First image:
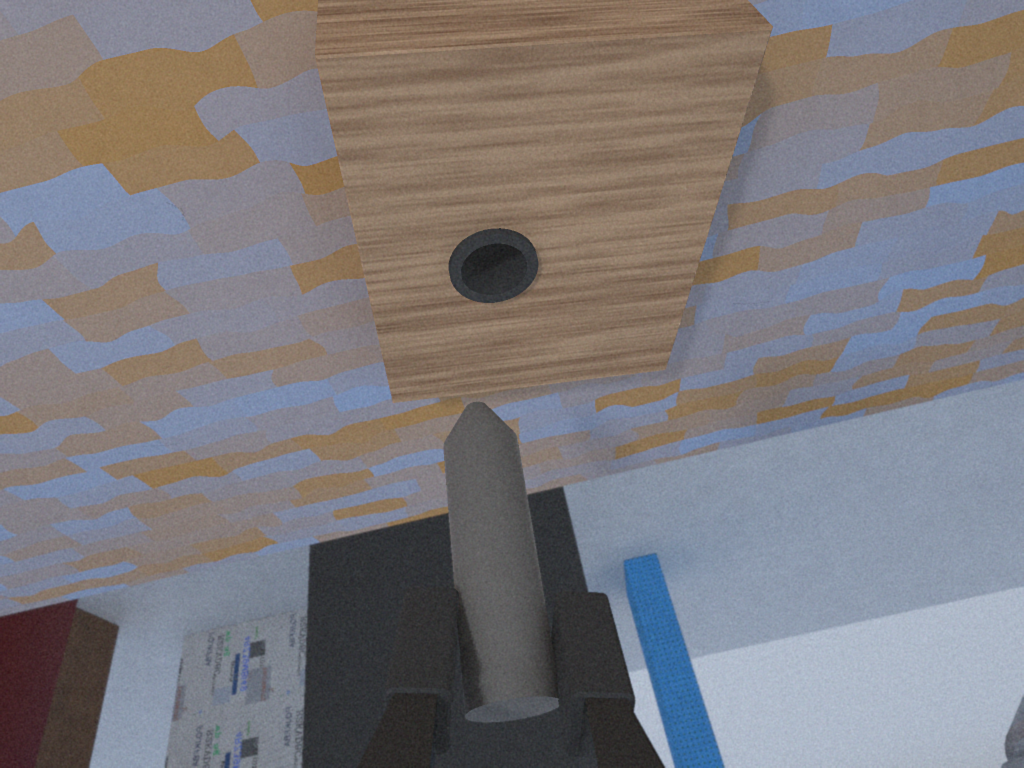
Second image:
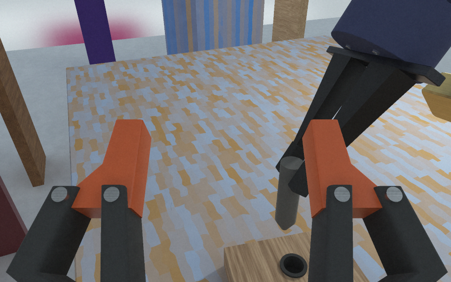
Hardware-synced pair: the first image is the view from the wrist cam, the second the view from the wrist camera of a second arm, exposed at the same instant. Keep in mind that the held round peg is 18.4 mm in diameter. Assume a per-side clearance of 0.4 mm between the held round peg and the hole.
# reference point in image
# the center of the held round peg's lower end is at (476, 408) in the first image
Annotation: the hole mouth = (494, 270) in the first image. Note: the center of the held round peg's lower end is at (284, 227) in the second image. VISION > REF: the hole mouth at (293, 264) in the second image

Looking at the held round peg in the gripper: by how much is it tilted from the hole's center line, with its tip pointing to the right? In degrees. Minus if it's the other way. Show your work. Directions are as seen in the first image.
Tip at (476, 408)
50 mm back along its center line: (500, 600)
If it were straight, that would be at (506, 600)
The difference has a component of 6.5 px to the left
At about 4.81 px/mm, that's 6.5 / 4.81 = 1.4 mm
Its rear end leans asin(1.4 / 50) = 2° that way, so its tip points to the right
So: 2
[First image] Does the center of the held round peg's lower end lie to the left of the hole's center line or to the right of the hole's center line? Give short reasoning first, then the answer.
Tip at (476, 408), hole at (494, 270)
Gap along the axis ≈ 40.8 mm
Pushed straight in, it lands at (458, 298)
Its miss has a component of 40.0 px to the left
Scale that way ≈ 3.44 px/mm
Offset = 40.0 / 3.44 = 11.6 mm
So: Left
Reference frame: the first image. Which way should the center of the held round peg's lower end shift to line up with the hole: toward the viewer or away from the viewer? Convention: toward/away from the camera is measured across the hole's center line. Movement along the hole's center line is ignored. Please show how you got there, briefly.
The first image: tip at (476, 408), hole at (494, 270)
The second image: tip at (284, 227), hole at (293, 264)
Let g be the gap along the axis, d the offset away from the first image's camera, and s the offset to the right in the first image
s ≈ -11.6 mm
In the first image it looks 33.1 mm out along the axis: 0.67 g + 0.74 d + 0.03 s = 33.1
In the second image it looks 28.2 mm out along the axis: 0.61 g - 0.48 d - 0.62 s = 28.2
Solving: g = 40.9 mm, d = 8.2 mm
So: Toward
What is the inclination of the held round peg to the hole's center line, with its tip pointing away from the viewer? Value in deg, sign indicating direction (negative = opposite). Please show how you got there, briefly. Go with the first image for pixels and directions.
Tip at (476, 408)
50 mm back along its center line: (500, 600)
If it were straight, that would be at (506, 600)
The difference has a component of 0.3 px toward the viewer
At about 1.7 px/mm, that's 0.3 / 1.7 = 0.2 mm
Its rear end leans asin(0.2 / 50) = 0° that way
So: 0
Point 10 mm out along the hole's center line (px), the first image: (499, 294)
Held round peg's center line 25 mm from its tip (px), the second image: (286, 206)
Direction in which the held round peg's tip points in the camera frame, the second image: [0.01, 0.85, 0.52]
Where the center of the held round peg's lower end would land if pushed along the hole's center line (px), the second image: (280, 257)
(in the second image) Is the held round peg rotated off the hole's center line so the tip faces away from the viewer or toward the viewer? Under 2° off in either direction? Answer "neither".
neither
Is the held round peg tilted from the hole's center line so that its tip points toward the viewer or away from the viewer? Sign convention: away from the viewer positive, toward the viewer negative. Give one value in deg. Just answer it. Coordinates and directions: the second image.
-1
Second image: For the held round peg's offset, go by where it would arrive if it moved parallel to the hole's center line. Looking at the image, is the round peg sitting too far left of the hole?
Yes
